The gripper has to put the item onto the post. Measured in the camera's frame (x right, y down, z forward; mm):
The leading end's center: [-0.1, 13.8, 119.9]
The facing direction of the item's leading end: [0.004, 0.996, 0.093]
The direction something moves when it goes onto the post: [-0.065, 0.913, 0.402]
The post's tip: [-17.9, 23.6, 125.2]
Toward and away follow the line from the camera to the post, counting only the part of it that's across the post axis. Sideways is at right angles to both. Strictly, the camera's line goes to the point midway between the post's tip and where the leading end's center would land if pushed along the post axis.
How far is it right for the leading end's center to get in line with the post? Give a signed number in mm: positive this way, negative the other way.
-17.0
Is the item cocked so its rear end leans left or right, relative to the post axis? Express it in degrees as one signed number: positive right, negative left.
-3
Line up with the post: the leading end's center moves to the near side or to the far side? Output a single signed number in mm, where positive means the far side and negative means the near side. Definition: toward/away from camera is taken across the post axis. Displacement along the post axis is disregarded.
1.6
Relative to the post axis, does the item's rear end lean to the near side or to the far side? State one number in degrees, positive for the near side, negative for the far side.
-19
